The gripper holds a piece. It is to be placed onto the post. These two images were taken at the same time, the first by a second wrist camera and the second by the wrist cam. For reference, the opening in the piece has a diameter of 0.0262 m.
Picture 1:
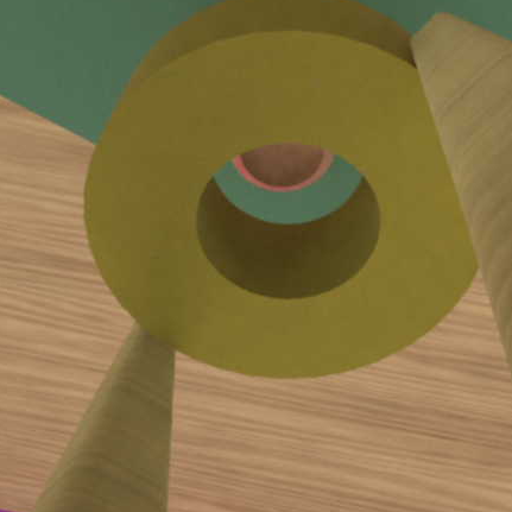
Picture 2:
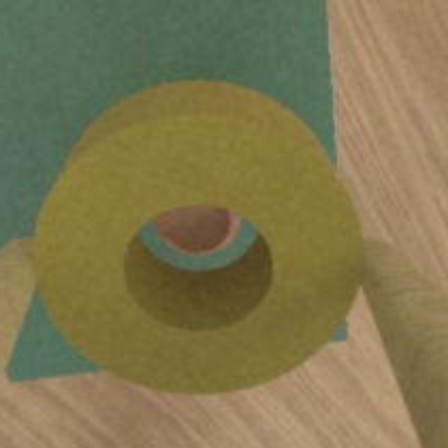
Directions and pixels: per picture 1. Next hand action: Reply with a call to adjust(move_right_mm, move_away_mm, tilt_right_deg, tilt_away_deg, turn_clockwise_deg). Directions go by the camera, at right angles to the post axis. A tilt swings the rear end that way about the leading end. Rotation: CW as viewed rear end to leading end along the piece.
adjust(-1.1, -1.2, 0, 0, 0)
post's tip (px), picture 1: (281, 150)
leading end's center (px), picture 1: (288, 157)
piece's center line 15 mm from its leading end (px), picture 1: (288, 205)
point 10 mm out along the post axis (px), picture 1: (281, 180)
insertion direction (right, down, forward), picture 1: [0.01, -0.41, 0.91]
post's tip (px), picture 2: (197, 223)
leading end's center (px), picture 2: (198, 217)
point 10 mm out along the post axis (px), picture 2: (197, 248)
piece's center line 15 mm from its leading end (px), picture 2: (198, 255)
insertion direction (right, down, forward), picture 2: [0.00, -0.42, 0.91]
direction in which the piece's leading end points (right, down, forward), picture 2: [0.00, -0.42, 0.91]
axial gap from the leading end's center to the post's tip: 0.2 mm
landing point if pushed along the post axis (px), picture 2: (198, 216)
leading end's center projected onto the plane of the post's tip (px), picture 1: (288, 157)
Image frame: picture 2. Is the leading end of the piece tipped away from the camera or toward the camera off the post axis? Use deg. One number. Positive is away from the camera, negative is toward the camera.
0
